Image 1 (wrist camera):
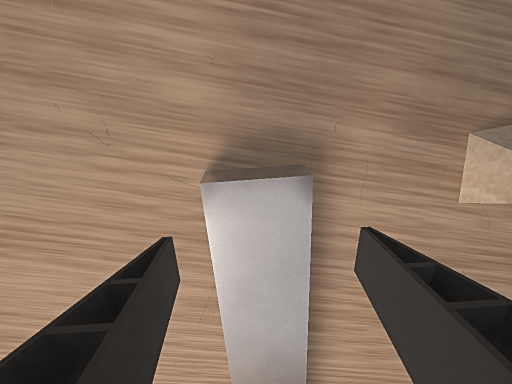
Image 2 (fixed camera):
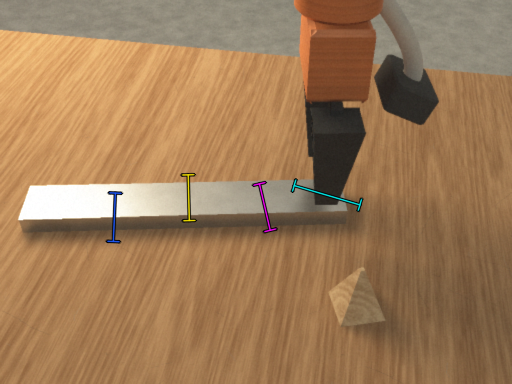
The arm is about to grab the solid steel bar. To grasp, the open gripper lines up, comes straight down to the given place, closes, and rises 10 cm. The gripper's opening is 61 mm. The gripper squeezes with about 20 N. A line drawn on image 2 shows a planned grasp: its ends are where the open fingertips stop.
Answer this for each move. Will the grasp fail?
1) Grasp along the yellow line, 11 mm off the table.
No
